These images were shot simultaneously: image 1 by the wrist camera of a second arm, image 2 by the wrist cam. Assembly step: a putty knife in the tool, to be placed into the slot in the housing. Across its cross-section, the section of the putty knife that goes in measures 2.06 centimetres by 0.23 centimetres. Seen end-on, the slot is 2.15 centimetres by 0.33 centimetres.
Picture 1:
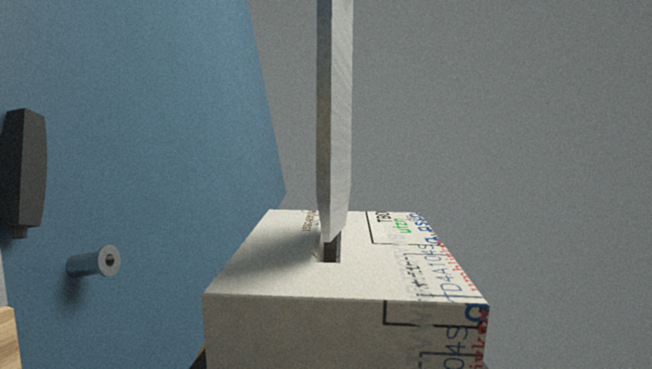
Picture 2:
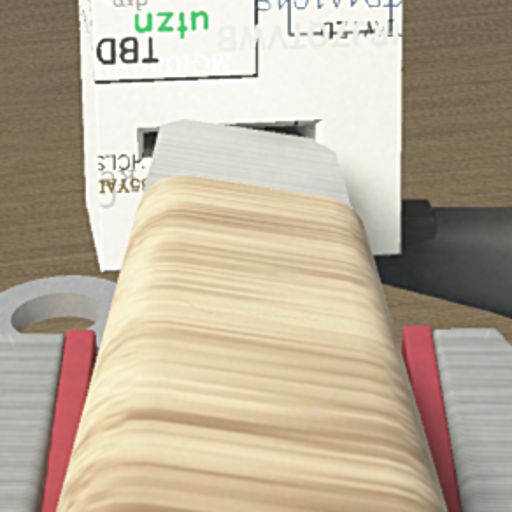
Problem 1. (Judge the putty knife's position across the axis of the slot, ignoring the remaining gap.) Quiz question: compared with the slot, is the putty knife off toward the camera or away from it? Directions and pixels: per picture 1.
Toward it
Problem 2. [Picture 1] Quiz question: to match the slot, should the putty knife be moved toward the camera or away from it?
Away from it
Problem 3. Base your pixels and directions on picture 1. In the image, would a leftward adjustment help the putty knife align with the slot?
Yes
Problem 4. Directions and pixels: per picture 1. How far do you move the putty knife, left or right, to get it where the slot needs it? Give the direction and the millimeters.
1.3 mm left
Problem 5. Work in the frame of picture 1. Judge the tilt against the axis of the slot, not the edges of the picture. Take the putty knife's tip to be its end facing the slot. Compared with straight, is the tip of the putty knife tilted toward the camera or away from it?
The tip is tilted 9° toward the camera.
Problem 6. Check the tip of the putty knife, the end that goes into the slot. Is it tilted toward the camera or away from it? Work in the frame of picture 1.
Toward the camera
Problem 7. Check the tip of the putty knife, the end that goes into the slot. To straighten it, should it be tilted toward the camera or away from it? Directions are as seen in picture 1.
Away from it
